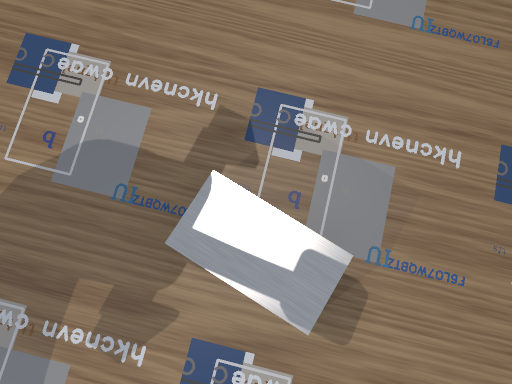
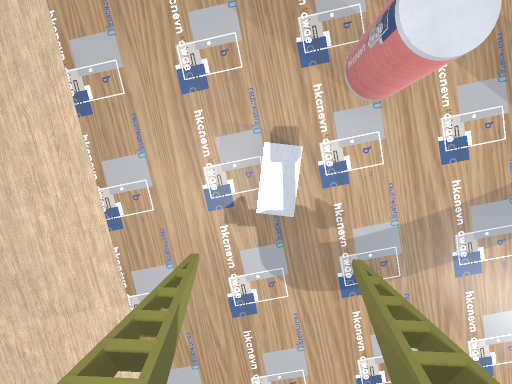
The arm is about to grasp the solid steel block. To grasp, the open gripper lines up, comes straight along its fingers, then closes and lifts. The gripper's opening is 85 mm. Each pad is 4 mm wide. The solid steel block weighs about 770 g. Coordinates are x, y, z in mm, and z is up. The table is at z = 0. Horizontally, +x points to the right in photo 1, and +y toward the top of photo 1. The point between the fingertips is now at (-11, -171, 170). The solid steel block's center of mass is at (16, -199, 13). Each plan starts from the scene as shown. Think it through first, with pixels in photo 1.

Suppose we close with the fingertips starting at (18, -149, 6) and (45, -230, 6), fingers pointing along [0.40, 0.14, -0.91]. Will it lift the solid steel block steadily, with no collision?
Open fingertips: (261, 163) and (312, 308)
Their height above the table: 6 mm
Way in: a finger hits the solid steel block at (295, 322).
Answer: No.

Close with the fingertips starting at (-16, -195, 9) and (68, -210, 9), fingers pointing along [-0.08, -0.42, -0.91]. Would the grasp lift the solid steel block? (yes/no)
Open fingertips: (199, 242) and (353, 271)
Their height above the table: 9 mm
Way in: a finger hits the solid steel block at (198, 219).
Answer: no

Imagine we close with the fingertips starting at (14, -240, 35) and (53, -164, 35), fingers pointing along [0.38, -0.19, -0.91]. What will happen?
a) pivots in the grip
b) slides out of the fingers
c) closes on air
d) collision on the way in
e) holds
Open fingertips: (255, 340) and (334, 178)
Their height above the table: 35 mm
Way in: clear.
Between the pads: nothing. They close 8 mm short of it.
Answer: c

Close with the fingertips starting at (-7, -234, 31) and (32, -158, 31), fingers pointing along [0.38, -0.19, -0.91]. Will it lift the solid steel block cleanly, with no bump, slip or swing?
Open fingertips: (210, 325) and (290, 168)
Their height above the table: 31 mm
Way in: clear.
Between the pads: nothing. They close 4 mm short of it.
Answer: No.
